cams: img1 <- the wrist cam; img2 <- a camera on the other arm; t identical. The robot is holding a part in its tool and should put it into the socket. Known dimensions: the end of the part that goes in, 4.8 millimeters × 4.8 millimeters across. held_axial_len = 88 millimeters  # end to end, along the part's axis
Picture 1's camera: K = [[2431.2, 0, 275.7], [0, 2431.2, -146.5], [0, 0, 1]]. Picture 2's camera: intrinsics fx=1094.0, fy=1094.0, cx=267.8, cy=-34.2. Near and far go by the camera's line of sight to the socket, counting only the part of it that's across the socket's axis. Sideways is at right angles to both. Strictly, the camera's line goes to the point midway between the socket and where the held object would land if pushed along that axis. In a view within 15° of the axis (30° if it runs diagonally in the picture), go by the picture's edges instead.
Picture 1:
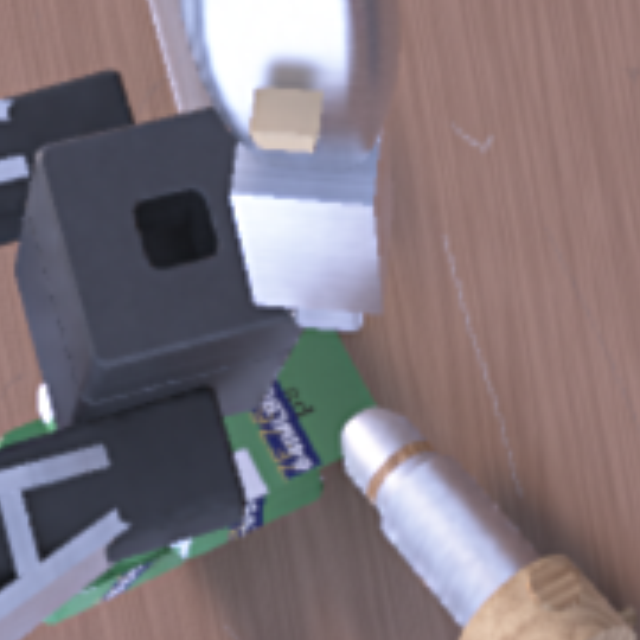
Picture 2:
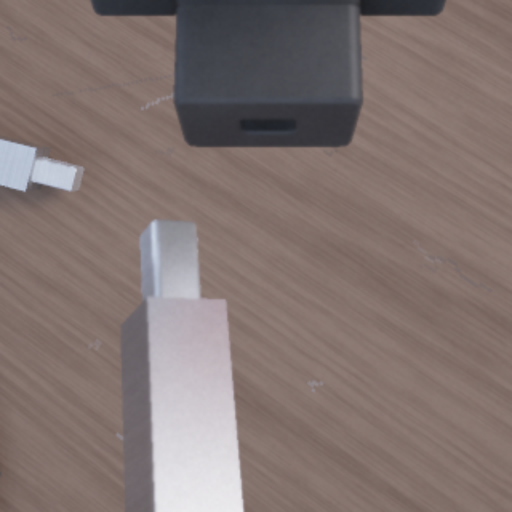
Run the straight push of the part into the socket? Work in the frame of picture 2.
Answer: Not yet. Swing the part's rear end 5.3° left and 12.0° away from the camera, pivoting on its tip. Twist it 24.0° counterclockwise, as seen from its rear end. Shift the part 9.8 mm right and 7.7 mm toward the camera. Then push it straight in.
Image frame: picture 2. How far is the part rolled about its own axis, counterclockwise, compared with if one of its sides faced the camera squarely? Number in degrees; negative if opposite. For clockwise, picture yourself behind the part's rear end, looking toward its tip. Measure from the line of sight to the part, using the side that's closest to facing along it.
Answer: -20.2
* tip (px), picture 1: (331, 297)
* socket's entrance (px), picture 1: (177, 227)
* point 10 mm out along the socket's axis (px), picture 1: (194, 180)
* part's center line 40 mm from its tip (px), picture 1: (296, 50)
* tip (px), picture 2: (167, 229)
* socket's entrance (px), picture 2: (268, 126)
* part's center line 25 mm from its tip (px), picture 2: (182, 499)
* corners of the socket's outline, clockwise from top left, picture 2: (239, 119), (296, 119), (295, 133), (241, 133)
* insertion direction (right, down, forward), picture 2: [0.00, -0.92, 0.39]
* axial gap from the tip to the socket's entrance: 8.8 mm
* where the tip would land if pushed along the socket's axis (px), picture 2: (170, 144)
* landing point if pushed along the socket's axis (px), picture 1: (310, 333)
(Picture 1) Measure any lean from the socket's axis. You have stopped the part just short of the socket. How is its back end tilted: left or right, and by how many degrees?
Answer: Left, 12.7°
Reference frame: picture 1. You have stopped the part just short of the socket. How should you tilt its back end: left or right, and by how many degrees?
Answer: Right, 12.7°
